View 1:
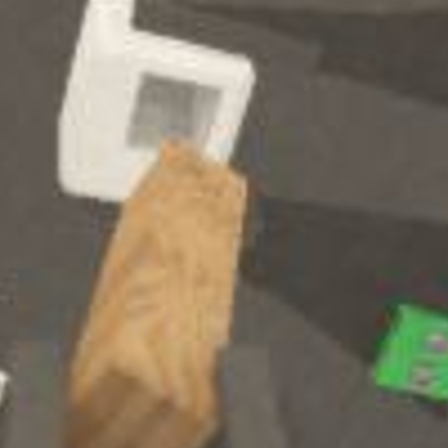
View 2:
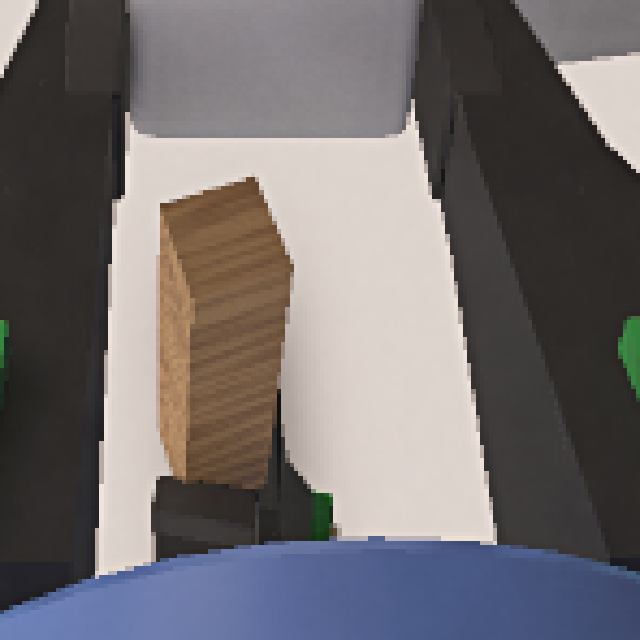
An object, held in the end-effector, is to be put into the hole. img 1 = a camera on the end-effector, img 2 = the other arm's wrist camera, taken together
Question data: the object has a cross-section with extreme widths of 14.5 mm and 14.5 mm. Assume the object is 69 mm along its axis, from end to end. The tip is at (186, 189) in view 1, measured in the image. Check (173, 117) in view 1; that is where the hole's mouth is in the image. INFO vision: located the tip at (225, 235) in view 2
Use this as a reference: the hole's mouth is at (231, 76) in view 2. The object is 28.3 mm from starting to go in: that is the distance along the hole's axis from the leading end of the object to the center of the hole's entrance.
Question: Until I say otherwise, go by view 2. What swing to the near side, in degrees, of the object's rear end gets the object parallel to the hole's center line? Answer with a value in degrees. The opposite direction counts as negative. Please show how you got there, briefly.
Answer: Tip at (225, 235)
50 mm back along its center line: (214, 404)
If it were straight, that would be at (217, 467)
The difference has a component of 58.6 px to the far side
At about 6.02 px/mm, that's 58.6 / 6.02 = 9.7 mm
Its rear end leans asin(9.7 / 50) = 11° that way, so its tip points to the near side
So: 11

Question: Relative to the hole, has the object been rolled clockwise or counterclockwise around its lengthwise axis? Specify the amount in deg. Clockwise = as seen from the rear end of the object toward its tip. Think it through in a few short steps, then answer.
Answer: Across its tip, its midline runs from (175, 250) to (274, 219)
Matched to the hole, that would run from (172, 235) to (277, 235)
So it's rolled about 19° clockwise
So: clockwise, 19°

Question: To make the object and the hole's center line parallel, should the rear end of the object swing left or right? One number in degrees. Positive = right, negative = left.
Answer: 1

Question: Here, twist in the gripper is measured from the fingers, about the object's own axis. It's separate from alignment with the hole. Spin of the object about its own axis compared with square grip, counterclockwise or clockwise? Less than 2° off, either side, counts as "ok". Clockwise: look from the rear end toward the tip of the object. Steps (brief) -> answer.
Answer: Across its tip, its midline runs from (175, 250) to (274, 219)
Square in the fingers, that would run from (173, 225) to (277, 245)
So it's rolled about 30° clockwise
So: clockwise
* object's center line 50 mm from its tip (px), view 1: (149, 351)
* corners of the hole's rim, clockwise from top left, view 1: (143, 71), (225, 88), (202, 162), (122, 146)
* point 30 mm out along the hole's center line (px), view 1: (188, 195)
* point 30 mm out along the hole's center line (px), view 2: (225, 245)
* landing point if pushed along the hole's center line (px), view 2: (230, 74)
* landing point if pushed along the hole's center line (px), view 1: (172, 117)
